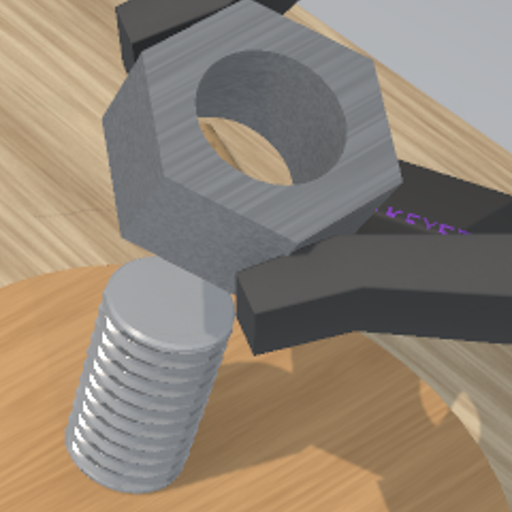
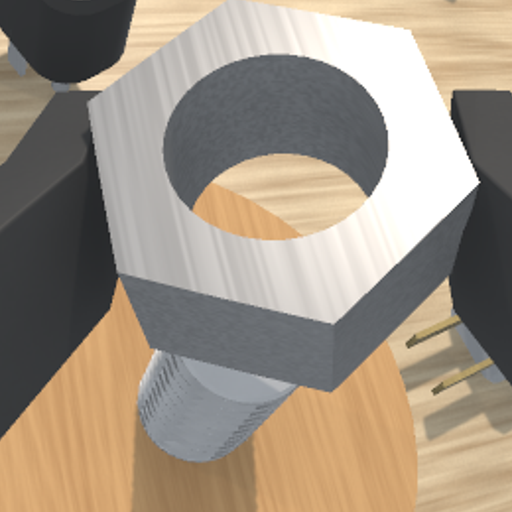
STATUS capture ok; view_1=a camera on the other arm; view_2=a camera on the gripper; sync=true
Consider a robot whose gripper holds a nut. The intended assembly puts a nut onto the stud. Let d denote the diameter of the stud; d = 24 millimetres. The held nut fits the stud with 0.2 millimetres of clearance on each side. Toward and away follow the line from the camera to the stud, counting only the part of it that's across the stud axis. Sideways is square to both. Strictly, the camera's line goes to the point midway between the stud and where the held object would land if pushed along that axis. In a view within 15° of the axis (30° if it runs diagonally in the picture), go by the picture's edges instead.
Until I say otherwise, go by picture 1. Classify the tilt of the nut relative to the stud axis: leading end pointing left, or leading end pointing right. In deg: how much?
left, 11°
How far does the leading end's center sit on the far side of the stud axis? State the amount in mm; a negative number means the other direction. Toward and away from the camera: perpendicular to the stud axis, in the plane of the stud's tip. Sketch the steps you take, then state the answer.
Picture 1: leading end at (222, 180), stud at (171, 299)
Picture 2: leading end at (281, 233), stud at (247, 332)
Let g be the gap along the axis, d the offset away from picture 1's camera, and s the offset to the right in picture 1
s ≈ 2.2 mm
In picture 1 it looks 21.2 mm out along the axis: 0.72 g + 0.69 d = 21.2
In picture 2 it looks -3.5 mm across the axis (right is positive): 0.98 d - 0.18 s = -3.5
Solving: g = 32.5 mm, d = -3.2 mm
So: -3.2
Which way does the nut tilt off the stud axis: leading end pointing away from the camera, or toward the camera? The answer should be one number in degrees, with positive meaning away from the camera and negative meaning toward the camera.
+15
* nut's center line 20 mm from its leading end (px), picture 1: (270, 117)
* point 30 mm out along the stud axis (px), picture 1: (209, 175)
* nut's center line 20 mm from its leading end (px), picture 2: (275, 142)
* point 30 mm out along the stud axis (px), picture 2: (305, 248)
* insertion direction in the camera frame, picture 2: [-0.32, 0.52, 0.80]
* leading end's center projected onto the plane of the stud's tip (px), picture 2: (223, 326)
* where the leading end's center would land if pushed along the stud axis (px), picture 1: (179, 315)
